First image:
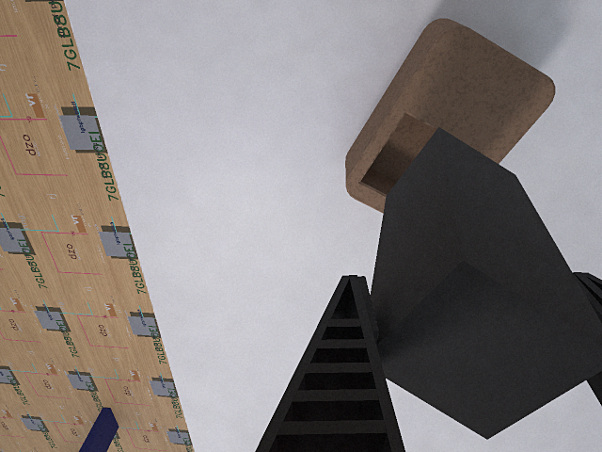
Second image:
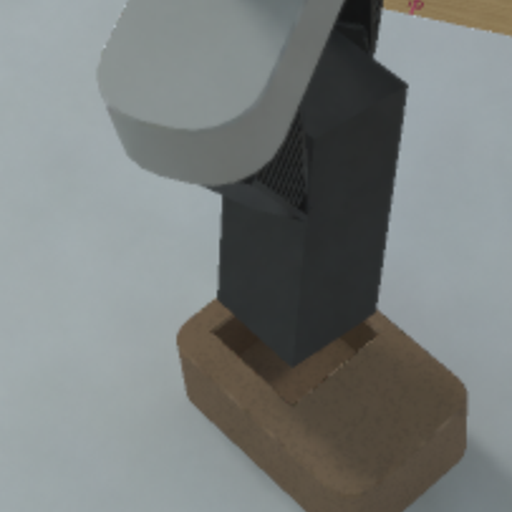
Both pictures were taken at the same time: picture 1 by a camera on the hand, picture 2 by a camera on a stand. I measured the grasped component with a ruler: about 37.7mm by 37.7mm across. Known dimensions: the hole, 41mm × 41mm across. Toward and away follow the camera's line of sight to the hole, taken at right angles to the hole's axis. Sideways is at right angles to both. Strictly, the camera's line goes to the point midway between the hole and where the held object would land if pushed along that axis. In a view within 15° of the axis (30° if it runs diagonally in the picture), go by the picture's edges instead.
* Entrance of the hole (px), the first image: (416, 168)
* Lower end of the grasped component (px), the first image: (447, 186)
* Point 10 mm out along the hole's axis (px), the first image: (419, 176)
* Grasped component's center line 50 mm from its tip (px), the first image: (456, 242)
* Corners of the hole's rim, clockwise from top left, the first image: (406, 113), (477, 152), (425, 215), (360, 182)
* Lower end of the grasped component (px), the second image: (296, 306)
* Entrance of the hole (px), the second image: (295, 332)
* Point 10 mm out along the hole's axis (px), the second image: (293, 316)
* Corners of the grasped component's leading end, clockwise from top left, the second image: (217, 299), (300, 248), (376, 313), (292, 368)
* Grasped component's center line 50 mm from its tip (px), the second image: (306, 201)
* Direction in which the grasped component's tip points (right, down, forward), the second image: [-0.04, 0.72, 0.70]
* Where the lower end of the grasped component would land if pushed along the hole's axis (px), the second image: (301, 354)
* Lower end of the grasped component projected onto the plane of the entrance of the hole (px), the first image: (434, 159)

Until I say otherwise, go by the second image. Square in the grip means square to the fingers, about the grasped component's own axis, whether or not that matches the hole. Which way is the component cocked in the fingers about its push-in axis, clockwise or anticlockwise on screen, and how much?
clockwise, 28°

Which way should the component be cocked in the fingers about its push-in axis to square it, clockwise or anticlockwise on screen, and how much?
anticlockwise, 28°

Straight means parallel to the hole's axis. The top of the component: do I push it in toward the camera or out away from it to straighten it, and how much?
In toward the camera, 7 degrees

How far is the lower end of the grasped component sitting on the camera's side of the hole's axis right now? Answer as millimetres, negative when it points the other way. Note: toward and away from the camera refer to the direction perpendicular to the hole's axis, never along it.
9.3

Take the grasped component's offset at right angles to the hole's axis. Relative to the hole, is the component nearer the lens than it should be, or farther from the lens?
Nearer

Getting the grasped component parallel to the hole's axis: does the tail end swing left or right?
Left

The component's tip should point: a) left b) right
b
